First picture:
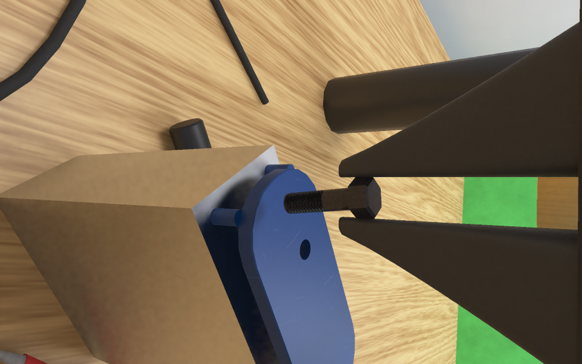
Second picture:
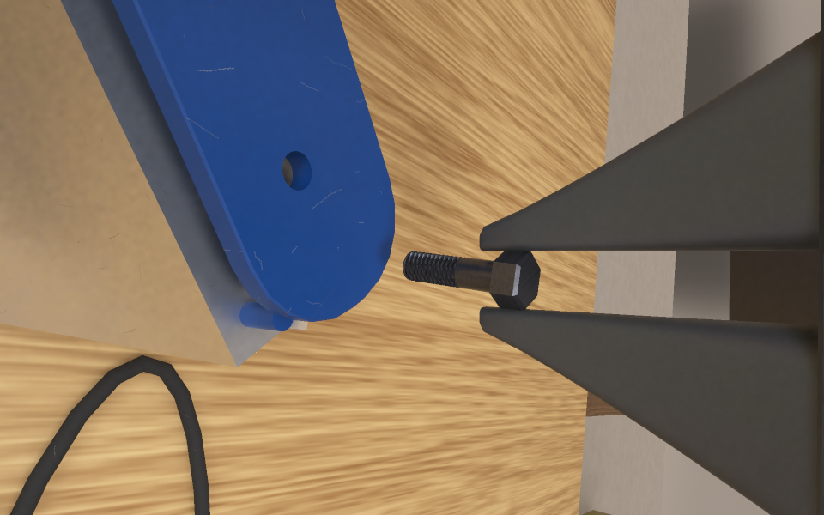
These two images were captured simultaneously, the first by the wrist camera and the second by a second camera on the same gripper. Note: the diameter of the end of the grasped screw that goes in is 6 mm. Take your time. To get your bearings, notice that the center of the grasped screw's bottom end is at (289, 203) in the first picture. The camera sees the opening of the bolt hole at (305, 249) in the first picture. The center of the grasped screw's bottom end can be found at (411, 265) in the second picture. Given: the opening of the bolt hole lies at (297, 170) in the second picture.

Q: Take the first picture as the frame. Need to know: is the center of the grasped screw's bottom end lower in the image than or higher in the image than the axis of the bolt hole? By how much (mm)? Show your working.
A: Leading end at (289, 203), bolt hole at (305, 249)
Gap along the axis ≈ 8.5 mm
Pushed straight in, it lands at (265, 202)
Its miss has a component of 43.6 px up in the image
Scale that way ≈ 3.21 px/mm
Offset = 43.6 / 3.21 = 13.6 mm
Answer: Higher, 13.6 mm
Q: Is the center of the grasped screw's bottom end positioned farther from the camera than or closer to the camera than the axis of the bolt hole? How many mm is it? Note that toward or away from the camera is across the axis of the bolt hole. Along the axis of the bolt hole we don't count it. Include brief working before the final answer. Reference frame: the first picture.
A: The first picture: leading end at (289, 203), bolt hole at (305, 249)
The second picture: leading end at (411, 265), bolt hole at (297, 170)
Let g be the gap along the axis, d the offset away from the first picture's camera, and s the offset downward in the first picture
s ≈ -13.6 mm
In the first picture it looks -5.8 mm out along the axis: 0.85 g + 0.52 d + 0.03 s = -5.8
In the second picture it looks 19.2 mm out along the axis: 0.68 g - 0.69 d + 0.24 s = 19.2
Solving: g = 8.5 mm, d = -24.2 mm
Answer: Closer, 24.2 mm
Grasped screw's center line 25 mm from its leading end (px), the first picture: (372, 197)
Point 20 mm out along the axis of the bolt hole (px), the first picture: (360, 255)
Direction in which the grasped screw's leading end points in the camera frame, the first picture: [-0.83, 0.09, 0.55]
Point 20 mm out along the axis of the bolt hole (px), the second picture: (385, 160)
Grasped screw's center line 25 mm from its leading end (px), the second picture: (526, 281)
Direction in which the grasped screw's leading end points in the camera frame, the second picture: [-0.80, -0.10, 0.58]
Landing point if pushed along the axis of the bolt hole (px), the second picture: (378, 265)
